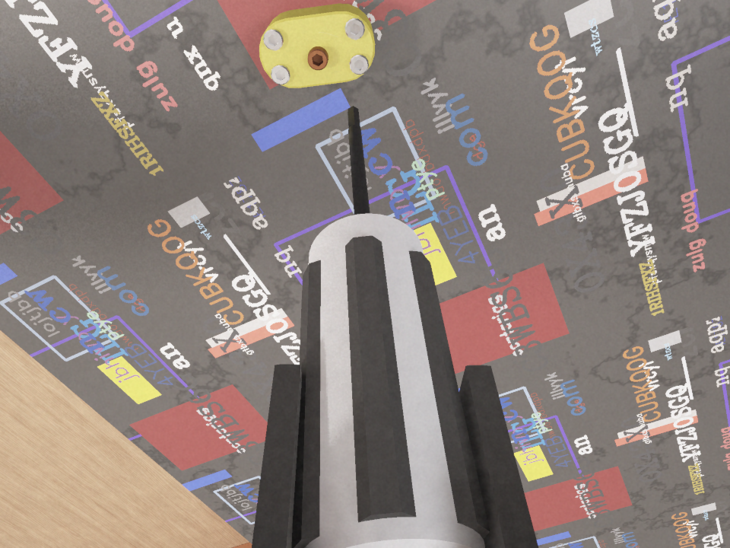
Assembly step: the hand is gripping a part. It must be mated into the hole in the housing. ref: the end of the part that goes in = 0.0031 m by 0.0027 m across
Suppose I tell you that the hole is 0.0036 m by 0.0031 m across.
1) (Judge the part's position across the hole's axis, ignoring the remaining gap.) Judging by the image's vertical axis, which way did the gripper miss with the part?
Down
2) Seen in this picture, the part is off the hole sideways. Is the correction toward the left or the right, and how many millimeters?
Toward the left, 10.5 mm
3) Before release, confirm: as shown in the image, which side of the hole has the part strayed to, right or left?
Right
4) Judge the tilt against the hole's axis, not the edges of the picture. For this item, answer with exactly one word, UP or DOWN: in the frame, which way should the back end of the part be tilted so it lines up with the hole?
UP
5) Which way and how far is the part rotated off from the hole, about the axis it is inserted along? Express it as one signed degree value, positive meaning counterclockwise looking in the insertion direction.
-9°
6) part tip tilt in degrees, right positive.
-2
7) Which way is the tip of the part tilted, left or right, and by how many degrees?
Left, 2 degrees
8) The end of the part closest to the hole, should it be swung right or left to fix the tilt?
It should be swung right.
